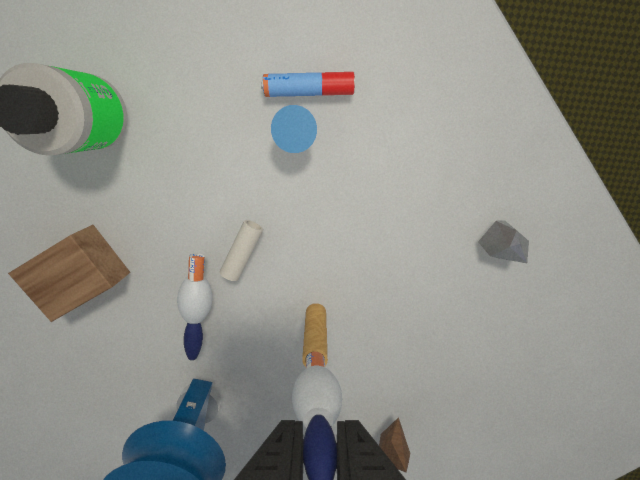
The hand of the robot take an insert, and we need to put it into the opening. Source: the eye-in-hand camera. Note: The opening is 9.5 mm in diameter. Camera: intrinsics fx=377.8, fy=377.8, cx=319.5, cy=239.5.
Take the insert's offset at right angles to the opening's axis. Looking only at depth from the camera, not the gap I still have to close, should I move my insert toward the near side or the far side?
Toward the far side.
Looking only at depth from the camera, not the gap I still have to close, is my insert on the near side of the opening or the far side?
It's on the near side.
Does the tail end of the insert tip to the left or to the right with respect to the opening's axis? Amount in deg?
2.3° right
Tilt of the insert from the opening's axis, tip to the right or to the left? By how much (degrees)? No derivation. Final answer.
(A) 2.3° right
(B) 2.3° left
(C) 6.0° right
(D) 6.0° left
B
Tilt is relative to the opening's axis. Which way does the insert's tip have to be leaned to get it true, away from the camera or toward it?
Toward
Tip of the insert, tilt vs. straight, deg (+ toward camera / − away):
-4.2°
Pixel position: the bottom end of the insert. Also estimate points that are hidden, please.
(315, 359)
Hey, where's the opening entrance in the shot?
(315, 359)
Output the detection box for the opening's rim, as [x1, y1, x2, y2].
[305, 351, 324, 368]
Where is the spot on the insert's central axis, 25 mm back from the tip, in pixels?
(316, 394)
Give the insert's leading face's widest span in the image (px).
18
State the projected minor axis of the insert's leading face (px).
16
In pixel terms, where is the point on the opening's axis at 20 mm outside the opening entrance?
(314, 387)
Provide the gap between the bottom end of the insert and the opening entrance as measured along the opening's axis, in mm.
12
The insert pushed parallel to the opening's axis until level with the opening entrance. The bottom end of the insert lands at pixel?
(315, 344)
